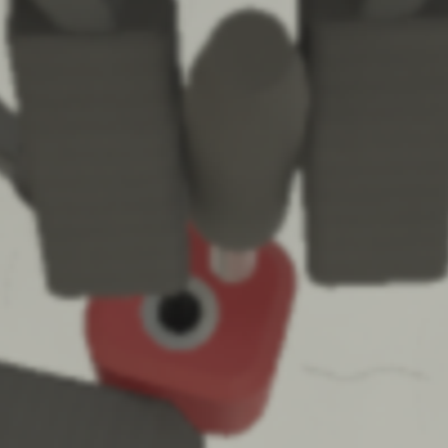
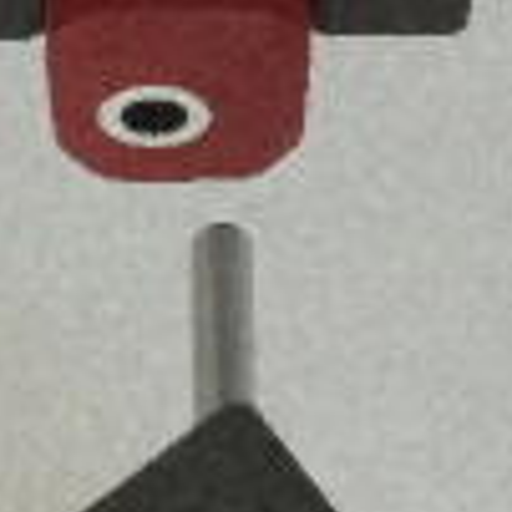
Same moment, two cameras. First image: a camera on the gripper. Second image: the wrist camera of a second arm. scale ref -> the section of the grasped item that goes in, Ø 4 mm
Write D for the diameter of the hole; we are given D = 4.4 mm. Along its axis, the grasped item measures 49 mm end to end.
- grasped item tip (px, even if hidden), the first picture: [233, 261]
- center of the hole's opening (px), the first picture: [179, 312]
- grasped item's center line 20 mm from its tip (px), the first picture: [238, 193]
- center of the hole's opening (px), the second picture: [154, 116]
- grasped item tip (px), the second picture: [221, 233]
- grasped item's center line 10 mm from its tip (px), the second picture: [223, 376]
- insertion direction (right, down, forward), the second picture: [0.00, -0.92, 0.39]
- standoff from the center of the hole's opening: 6.3 mm
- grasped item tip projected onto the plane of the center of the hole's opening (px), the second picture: [220, 147]
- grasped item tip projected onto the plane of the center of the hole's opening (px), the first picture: [231, 279]

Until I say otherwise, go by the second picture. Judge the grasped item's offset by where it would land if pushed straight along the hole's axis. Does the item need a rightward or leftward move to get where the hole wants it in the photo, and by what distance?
Leftward, 4.2 mm

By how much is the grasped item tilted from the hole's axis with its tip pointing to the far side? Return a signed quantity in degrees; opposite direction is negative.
0.0

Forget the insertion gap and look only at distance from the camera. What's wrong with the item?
Too far from the camera.
